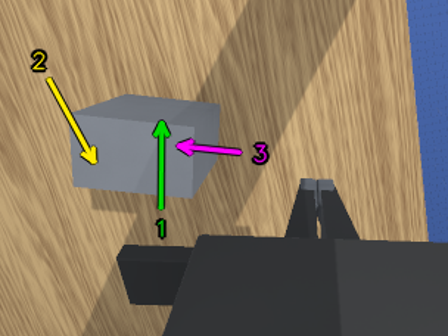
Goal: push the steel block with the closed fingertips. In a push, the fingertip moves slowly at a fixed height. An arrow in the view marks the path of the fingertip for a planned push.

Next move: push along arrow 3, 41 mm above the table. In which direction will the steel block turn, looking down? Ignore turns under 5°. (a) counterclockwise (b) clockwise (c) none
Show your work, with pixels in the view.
The push goes from (239, 152) to (179, 146).
In the view, it goes mostly left.
The center of mass is at (155, 140). Projected to the push's height, it's at (151, 143).
The push's line passes through the center of mass.
Pushing left, through the center of mass, slides it with almost no turn.
Answer: c
